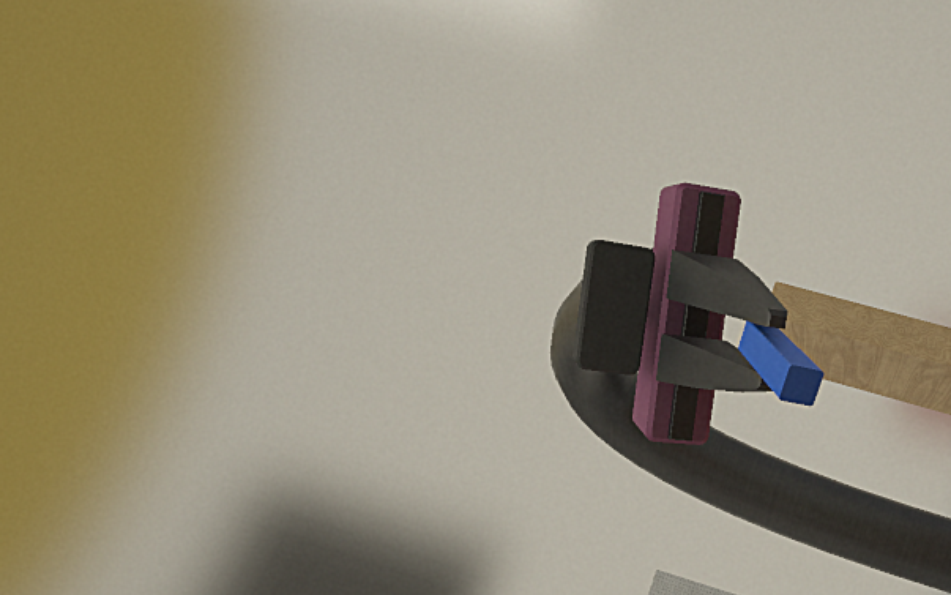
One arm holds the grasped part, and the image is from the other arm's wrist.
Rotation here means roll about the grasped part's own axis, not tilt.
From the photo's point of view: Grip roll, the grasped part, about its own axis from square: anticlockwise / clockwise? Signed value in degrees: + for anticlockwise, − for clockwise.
-6
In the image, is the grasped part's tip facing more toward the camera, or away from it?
Toward
